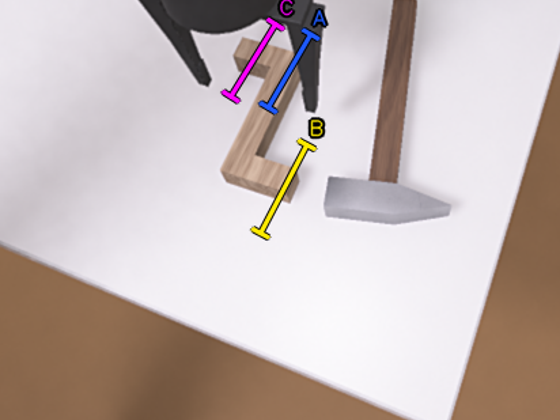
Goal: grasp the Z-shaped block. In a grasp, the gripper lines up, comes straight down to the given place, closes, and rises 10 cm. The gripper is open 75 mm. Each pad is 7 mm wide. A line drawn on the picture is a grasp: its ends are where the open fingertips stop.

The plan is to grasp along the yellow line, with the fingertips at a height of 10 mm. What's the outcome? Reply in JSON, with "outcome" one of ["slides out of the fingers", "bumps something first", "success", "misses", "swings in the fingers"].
{"outcome": "success"}
